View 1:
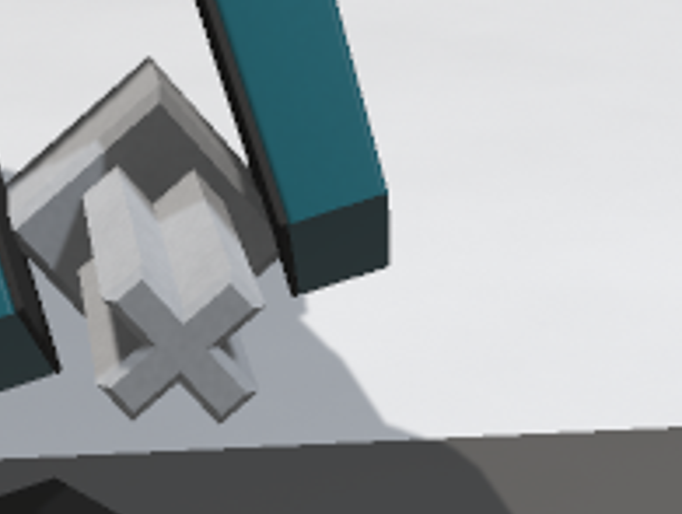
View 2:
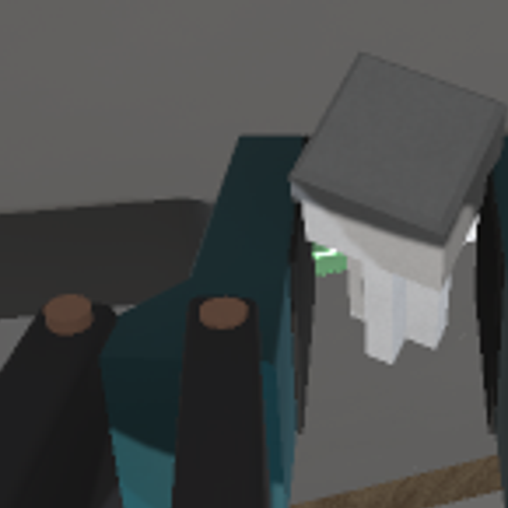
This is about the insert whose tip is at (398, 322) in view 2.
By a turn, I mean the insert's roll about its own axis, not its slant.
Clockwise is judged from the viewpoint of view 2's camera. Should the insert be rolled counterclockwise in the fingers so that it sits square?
yes
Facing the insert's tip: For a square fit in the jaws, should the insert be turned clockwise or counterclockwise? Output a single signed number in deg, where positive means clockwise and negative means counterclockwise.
24
